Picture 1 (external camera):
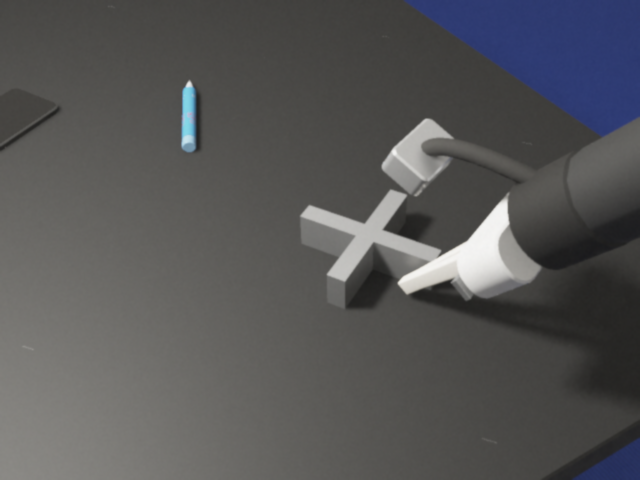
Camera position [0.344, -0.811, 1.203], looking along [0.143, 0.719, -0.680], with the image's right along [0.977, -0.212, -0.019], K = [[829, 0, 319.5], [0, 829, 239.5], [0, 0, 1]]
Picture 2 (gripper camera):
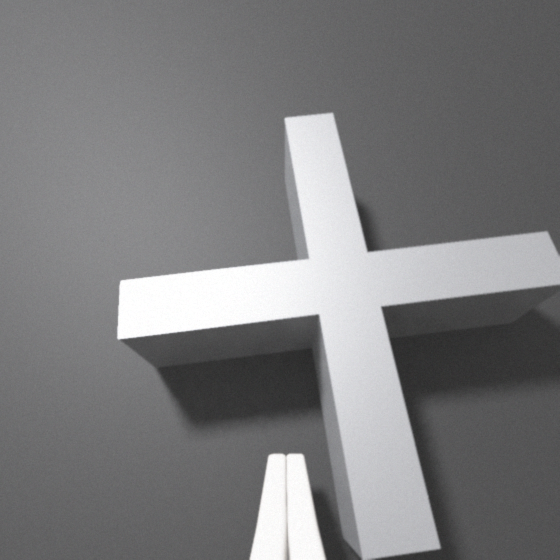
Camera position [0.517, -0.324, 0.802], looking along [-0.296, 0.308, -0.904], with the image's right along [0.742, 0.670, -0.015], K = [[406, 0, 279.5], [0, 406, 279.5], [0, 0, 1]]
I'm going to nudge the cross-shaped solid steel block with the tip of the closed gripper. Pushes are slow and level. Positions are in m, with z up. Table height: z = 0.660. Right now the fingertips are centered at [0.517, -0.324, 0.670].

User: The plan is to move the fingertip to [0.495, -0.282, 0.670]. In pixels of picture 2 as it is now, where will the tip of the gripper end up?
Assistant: [320, 324]

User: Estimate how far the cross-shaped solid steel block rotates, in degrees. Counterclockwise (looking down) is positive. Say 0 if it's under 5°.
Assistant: 0
